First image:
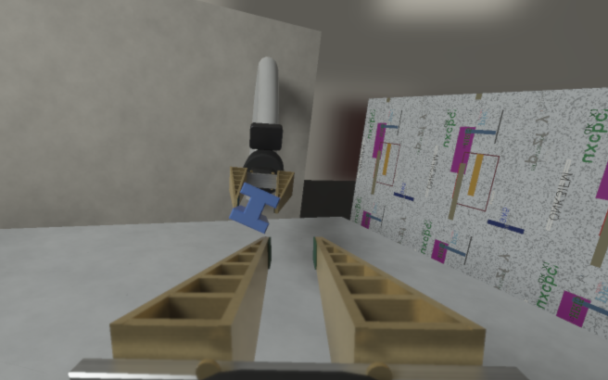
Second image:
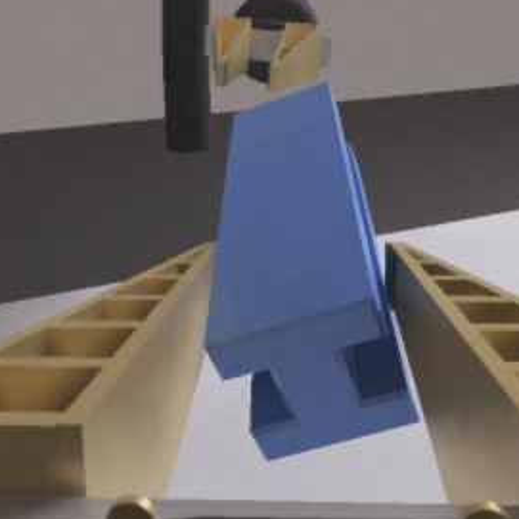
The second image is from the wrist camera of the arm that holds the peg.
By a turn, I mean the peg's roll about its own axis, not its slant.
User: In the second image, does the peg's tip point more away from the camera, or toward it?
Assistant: Away
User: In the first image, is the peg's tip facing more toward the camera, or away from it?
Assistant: Toward
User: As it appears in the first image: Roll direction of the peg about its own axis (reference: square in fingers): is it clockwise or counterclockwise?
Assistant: Clockwise
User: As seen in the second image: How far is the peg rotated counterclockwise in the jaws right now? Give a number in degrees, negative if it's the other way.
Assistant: 19
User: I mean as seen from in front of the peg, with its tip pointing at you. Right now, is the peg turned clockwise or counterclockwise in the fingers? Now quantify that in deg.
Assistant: 19° clockwise
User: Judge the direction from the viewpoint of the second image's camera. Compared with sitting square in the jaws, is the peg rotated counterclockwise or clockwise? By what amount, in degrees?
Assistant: 19° counterclockwise
